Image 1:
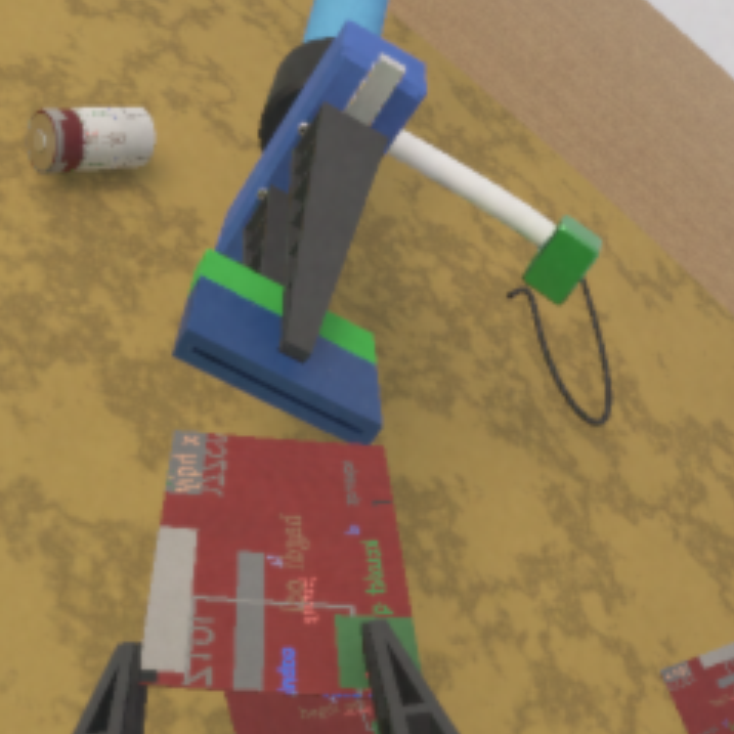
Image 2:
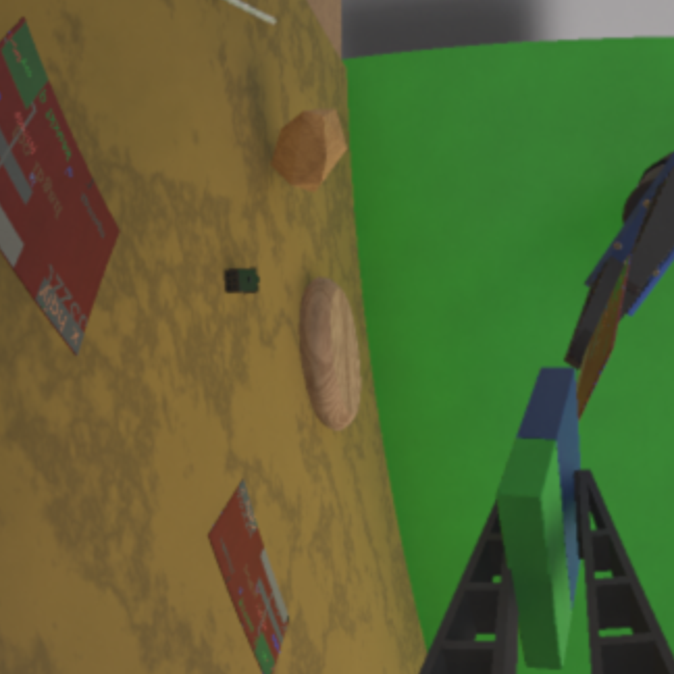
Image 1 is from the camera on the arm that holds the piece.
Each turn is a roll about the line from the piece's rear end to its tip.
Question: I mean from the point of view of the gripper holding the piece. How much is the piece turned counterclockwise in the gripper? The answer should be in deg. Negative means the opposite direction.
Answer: -10
